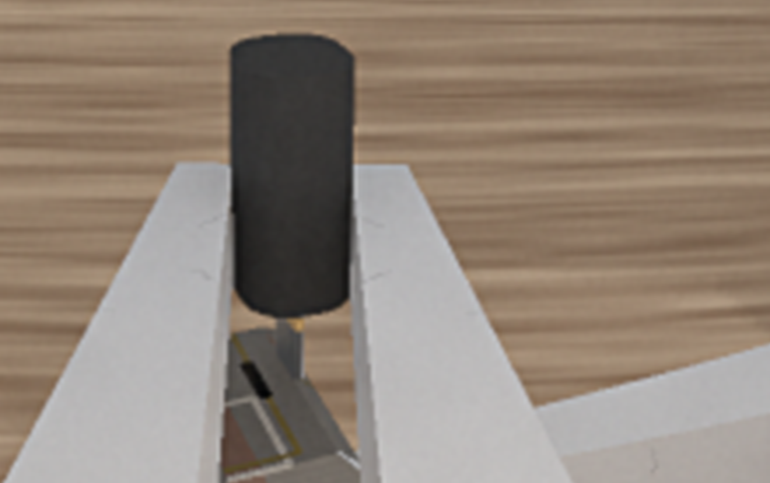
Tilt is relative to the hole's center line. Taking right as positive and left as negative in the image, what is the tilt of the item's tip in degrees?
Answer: -4°
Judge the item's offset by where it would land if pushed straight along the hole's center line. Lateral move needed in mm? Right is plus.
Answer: -3 mm
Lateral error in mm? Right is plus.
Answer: 3 mm
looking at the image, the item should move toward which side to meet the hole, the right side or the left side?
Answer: the left side
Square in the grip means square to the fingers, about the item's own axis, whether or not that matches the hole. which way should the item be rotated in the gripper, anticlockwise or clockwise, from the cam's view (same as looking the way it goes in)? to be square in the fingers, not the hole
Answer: clockwise
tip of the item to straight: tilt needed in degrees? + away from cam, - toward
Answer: +4°
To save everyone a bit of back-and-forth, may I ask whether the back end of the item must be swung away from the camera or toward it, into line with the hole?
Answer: Toward
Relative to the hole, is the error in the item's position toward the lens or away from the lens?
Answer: Away from the lens
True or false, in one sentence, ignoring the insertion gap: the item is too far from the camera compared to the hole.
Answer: True, it is too far from the camera.
